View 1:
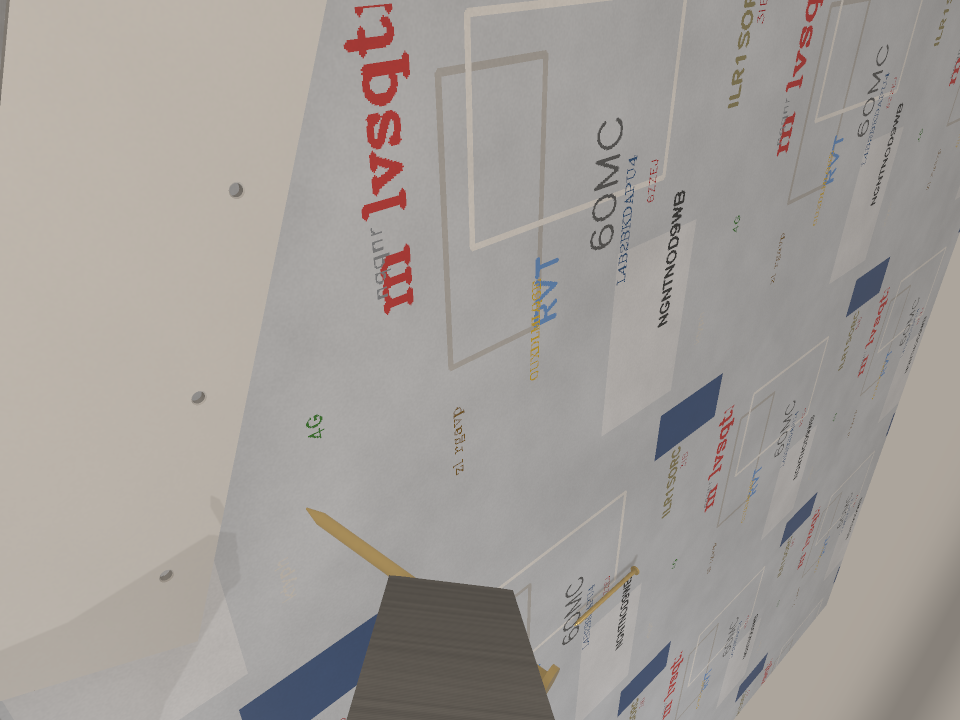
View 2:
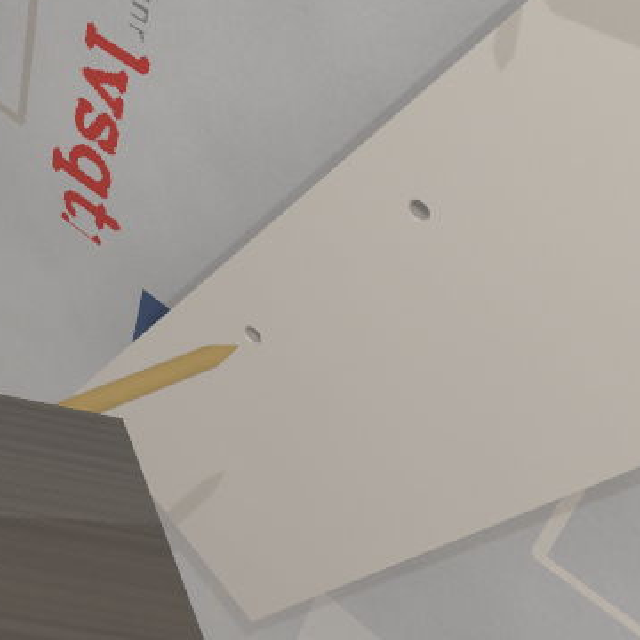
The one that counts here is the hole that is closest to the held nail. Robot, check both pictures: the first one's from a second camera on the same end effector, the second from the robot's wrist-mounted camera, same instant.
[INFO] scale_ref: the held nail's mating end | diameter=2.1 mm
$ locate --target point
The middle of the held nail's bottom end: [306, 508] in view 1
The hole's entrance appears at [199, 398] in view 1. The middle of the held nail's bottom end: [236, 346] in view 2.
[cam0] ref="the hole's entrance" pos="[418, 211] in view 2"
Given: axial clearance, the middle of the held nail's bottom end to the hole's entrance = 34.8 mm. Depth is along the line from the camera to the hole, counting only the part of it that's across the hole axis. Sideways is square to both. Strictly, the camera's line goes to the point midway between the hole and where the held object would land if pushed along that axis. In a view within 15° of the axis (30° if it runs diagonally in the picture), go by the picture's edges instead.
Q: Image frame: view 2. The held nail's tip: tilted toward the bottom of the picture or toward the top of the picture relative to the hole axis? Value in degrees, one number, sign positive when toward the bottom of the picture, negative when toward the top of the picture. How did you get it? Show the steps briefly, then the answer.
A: Tip at [236, 346]
10 mm back along its center line: [158, 376]
If it were straight, that would be at [171, 407]
The difference has a component of 31.0 px toward the top of the picture
At about 11.53 px/mm, that's 31.0 / 11.53 = 2.7 mm
Its tail end leans asin(2.7 / 10) = 16° that way, so its tip points toward the bottom of the picture
Final answer: 16
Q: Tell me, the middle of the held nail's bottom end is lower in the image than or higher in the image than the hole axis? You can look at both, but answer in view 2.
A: Higher
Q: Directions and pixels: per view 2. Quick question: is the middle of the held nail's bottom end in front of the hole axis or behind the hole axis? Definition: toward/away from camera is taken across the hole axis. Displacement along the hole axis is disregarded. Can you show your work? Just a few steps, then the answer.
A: View 2: tip at [236, 346], hole at [418, 211]
View 1: tip at [306, 508], hole at [199, 398]
Let g be the gap along the axis, d the offset away from view 2's camera, and s the offset downward in view 2
s ≈ -2.8 mm
In view 2 it looks 21.2 mm out along the axis: 0.69 g + 0.72 d + 0.01 s = 21.2
In view 1 it looks 24.0 mm out along the axis: 0.58 g - 0.6 d - 0.56 s = 24.0
Solving: g = 34.7 mm, d = -3.8 mm
Final answer: In front
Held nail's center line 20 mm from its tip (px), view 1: [402, 577]
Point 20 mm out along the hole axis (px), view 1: [249, 446]
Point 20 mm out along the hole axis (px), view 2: [322, 304]
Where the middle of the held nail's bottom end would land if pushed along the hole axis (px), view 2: [419, 174]
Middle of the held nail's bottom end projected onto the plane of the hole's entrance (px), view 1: [211, 416]
